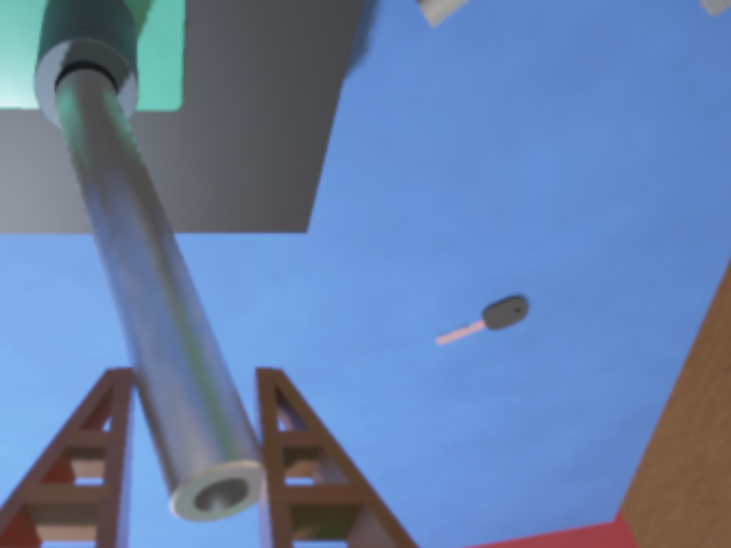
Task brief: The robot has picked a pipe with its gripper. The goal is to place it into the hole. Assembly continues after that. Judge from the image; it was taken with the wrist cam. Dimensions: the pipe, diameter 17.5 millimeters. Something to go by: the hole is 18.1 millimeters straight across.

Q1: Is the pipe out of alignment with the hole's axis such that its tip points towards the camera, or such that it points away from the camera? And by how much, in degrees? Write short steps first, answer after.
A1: Tip at (85, 101)
50 mm back along its center line: (121, 204)
If it were straight, that would be at (79, 216)
The difference has a component of 13.3 px towards the camera
At about 3.46 px/mm, that's 13.3 / 3.46 = 3.8 mm
Its tail end leans asin(3.8 / 50) = 4° that way, so its tip points away from the camera
Answer: away, 4 degrees
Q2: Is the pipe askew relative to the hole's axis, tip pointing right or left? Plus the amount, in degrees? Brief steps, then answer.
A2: Tip at (85, 101)
50 mm back along its center line: (121, 204)
If it were straight, that would be at (79, 216)
The difference has a component of 41.2 px right
At about 4.29 px/mm, that's 41.2 / 4.29 = 9.6 mm
Its tail end leans asin(9.6 / 50) = 11° that way, so its tip points left
Answer: left, 11 degrees
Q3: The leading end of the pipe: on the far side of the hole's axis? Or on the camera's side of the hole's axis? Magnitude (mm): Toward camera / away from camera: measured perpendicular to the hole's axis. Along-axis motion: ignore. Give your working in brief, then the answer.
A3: Tip at (85, 101), hole at (86, 92)
Gap along the axis ≈ 4.7 mm
Pushed straight in, it lands at (86, 92)
Its miss has a component of 0.3 px away from the camera
Scale that way ≈ 3.35 px/mm
Offset = 0.3 / 3.35 = 0.1 mm
Answer: far side, 0.1 mm
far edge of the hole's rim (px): (84, 121)
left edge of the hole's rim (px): (54, 87)
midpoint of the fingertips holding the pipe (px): (194, 376)
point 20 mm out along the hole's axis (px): (84, 132)
